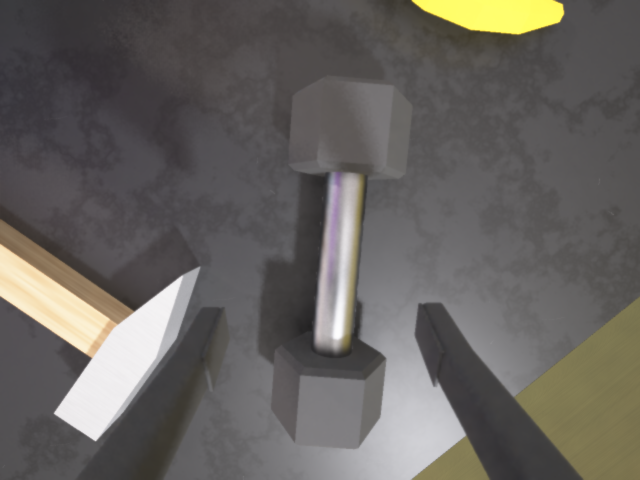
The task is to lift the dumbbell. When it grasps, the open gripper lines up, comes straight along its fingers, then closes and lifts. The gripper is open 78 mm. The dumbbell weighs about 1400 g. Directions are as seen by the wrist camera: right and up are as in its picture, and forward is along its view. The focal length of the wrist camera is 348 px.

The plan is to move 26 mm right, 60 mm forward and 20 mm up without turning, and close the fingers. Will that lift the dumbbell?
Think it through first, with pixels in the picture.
Open fingertips: (298, 264) and (431, 262)
Their height above the table: 21 mm
Way in: clear.
The fingers overlap it by 23 mm from their tips.
Width at the pads: 23 mm
Once gripped, the pads press on it head-on.
Weight: about 1400 g
Center of mass: (338, 263)
The pads can hold that.
Answer: Yes

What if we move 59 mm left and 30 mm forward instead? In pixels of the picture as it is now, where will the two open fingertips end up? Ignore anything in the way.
(125, 308) and (281, 305)

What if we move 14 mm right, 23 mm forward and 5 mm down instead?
(268, 322) and (430, 319)

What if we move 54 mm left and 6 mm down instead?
(96, 337) and (284, 334)

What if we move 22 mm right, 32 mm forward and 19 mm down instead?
(288, 346) and (442, 343)

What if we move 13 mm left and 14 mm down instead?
(195, 356) and (384, 352)

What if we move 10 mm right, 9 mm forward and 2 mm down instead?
(256, 323) and (433, 319)

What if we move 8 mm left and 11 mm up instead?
(207, 297) and (396, 293)

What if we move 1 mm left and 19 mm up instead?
(225, 277) and (413, 274)
